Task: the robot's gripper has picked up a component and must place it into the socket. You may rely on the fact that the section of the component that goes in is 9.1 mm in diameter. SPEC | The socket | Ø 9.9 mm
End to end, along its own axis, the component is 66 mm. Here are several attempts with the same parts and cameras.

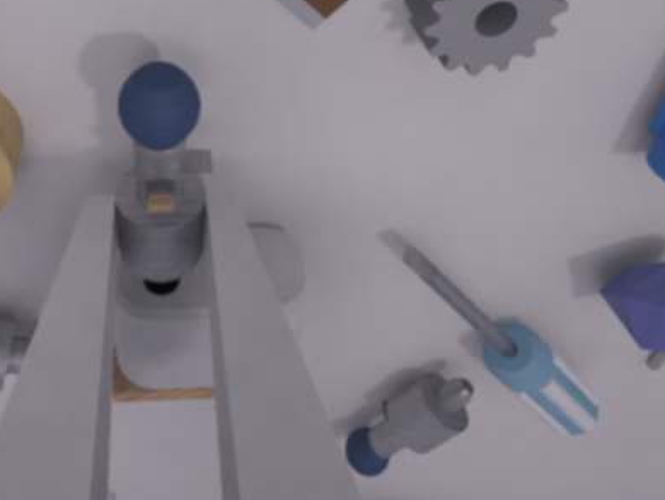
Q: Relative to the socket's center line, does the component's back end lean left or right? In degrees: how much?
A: 0.0°
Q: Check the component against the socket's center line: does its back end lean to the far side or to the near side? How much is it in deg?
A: 0.0°
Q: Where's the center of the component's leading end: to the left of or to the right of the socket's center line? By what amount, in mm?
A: 0.0 mm

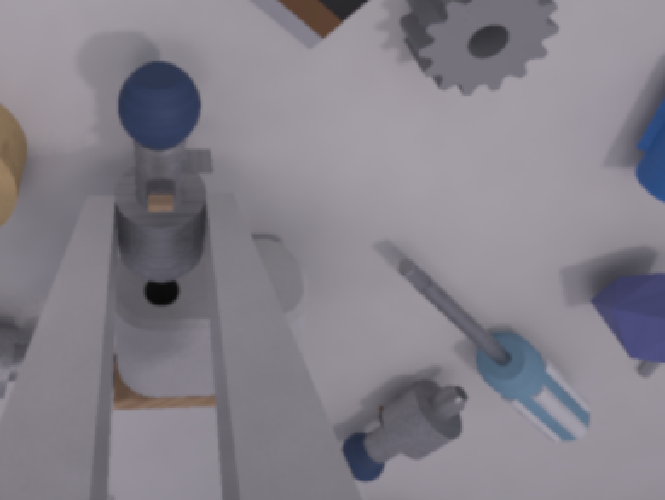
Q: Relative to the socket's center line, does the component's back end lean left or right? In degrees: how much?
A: 0.3° left
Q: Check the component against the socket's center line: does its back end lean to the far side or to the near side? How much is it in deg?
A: 0.0°
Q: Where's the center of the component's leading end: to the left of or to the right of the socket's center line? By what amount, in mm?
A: 0.0 mm

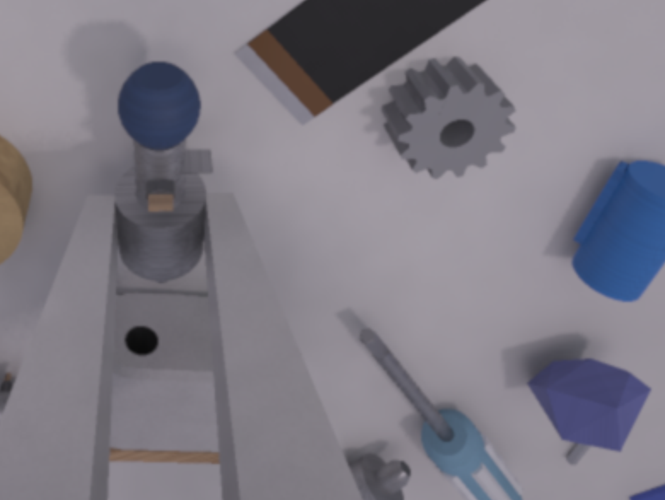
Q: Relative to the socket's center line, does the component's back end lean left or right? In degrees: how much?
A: 6.7° left
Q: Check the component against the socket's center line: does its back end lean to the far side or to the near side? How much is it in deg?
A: 6.8° to the near side
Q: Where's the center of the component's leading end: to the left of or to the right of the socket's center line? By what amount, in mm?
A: 2.3 mm right

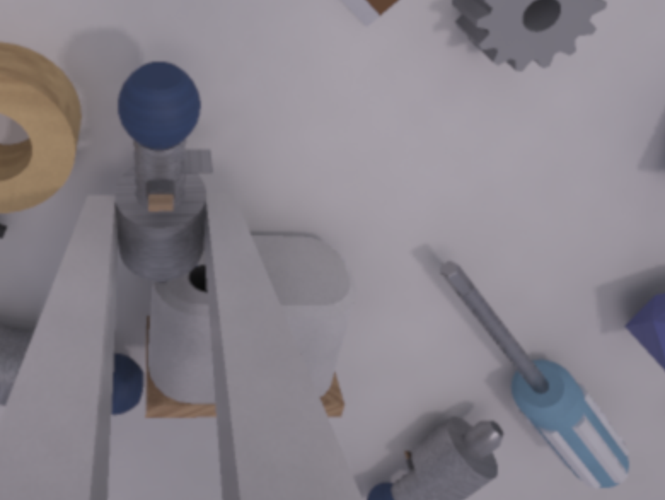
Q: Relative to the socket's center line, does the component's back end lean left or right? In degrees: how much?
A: 2.5° left
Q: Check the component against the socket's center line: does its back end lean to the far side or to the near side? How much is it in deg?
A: 8.4° to the near side
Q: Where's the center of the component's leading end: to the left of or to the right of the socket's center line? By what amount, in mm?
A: 12.0 mm left

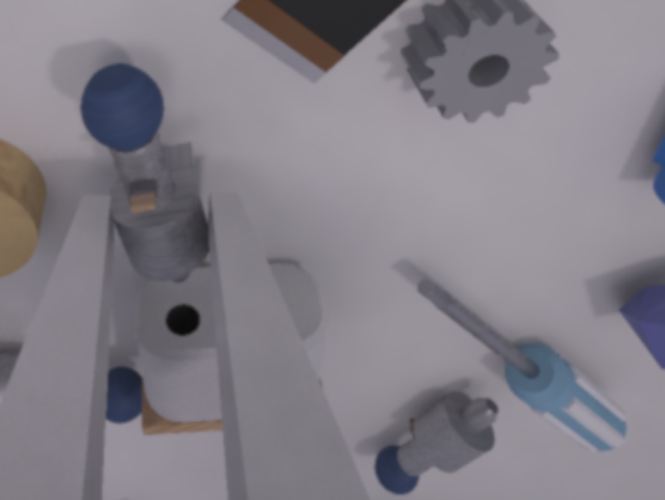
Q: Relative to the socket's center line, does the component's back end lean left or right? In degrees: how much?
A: 8.9° left
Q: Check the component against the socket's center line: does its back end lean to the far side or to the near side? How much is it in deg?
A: 1.0° to the far side

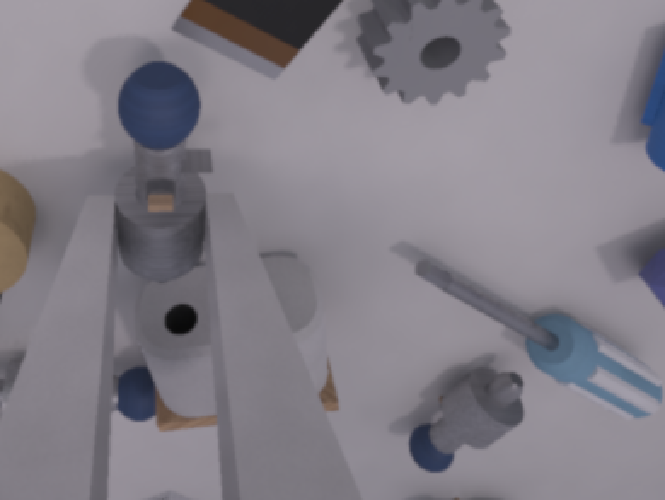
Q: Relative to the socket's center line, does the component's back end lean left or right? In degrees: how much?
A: 10.2° right
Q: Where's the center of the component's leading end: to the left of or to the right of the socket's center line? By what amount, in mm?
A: 1.3 mm left

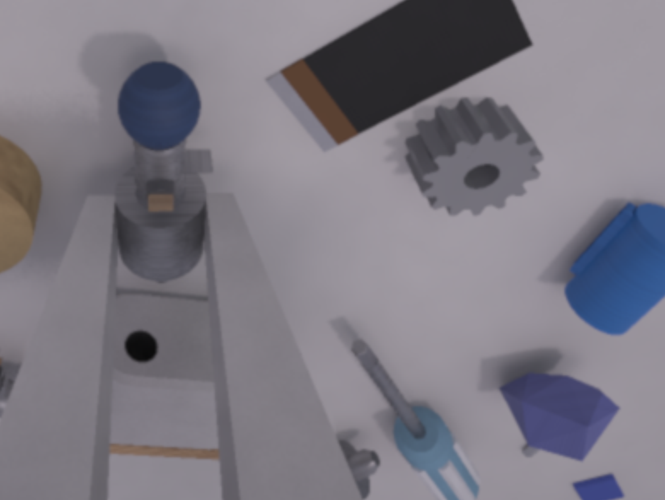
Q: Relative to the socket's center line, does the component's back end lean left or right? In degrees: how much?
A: 11.7° left
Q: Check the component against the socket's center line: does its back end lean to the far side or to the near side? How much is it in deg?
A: 3.8° to the near side
